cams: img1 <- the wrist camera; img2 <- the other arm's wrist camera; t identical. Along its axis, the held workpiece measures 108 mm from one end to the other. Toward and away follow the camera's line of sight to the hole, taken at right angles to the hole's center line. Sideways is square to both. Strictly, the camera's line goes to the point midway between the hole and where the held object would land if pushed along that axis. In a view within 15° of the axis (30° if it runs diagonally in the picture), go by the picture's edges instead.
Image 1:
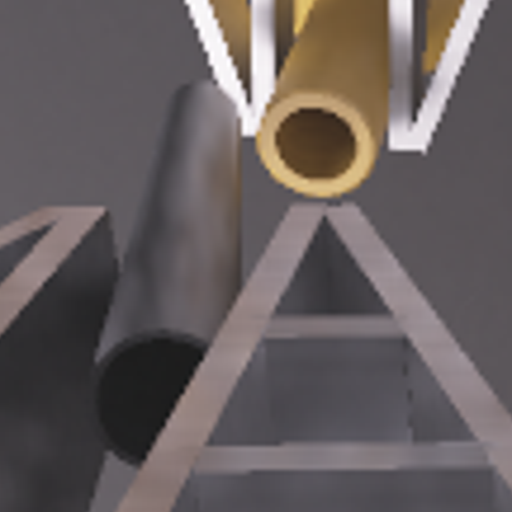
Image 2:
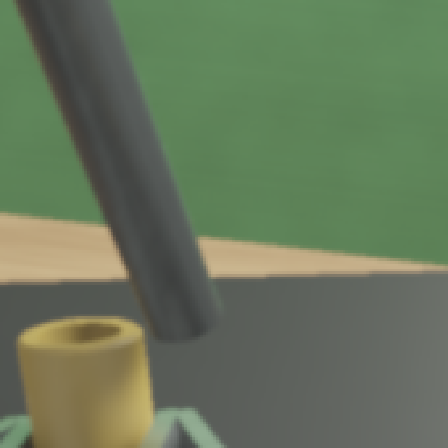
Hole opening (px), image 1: x=316, y=144
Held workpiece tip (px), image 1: x=202, y=118
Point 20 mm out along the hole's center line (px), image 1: x=277, y=243
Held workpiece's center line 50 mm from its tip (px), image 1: x=191, y=203
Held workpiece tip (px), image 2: x=186, y=320
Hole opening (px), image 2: x=79, y=332
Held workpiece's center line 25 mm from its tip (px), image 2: x=81, y=48
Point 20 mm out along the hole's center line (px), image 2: x=47, y=102
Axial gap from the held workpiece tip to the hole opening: 1.3 mm
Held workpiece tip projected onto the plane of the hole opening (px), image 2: x=188, y=334
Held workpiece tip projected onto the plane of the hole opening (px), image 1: x=205, y=112

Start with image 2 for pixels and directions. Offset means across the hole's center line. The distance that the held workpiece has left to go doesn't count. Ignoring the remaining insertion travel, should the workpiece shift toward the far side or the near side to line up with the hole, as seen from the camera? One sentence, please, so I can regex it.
It should shift toward the far side.

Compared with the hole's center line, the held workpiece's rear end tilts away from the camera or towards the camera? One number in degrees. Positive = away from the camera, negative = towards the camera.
-16

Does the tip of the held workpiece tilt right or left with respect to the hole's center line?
Right

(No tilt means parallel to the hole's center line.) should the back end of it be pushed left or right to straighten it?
right

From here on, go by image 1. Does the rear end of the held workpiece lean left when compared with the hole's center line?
No

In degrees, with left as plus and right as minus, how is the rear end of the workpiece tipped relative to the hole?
-3°
